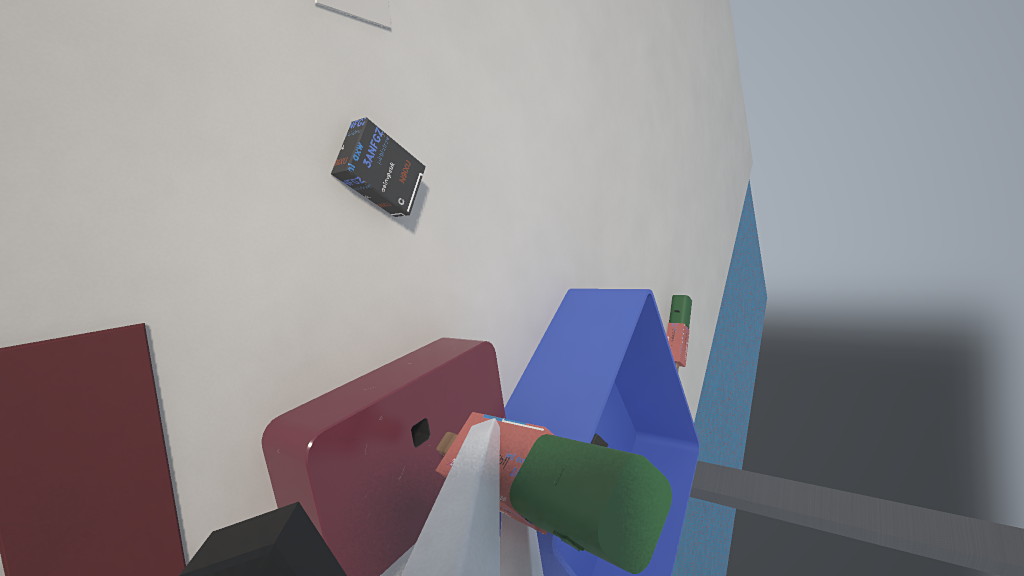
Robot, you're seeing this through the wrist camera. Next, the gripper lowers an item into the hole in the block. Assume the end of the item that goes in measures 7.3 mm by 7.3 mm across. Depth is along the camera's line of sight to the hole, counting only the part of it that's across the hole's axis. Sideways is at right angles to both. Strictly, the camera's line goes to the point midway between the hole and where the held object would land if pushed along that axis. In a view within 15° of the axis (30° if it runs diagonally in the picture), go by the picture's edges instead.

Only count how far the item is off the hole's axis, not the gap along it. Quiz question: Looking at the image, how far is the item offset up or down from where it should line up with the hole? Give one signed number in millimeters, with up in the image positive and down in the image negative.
-1.8 mm

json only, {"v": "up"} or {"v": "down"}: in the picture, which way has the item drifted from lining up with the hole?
{"v": "down"}

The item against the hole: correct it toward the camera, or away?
toward the camera

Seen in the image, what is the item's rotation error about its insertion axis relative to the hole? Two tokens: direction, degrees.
anticlockwise 33

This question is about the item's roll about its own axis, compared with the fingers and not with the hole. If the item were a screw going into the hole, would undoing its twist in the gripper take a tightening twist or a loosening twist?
It would take a tightening twist of 20 degrees.

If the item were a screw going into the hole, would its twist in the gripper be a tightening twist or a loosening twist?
It would be a loosening twist of 20 degrees.

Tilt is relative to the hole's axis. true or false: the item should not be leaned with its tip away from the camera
true

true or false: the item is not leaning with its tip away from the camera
false

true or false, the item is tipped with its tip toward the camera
false
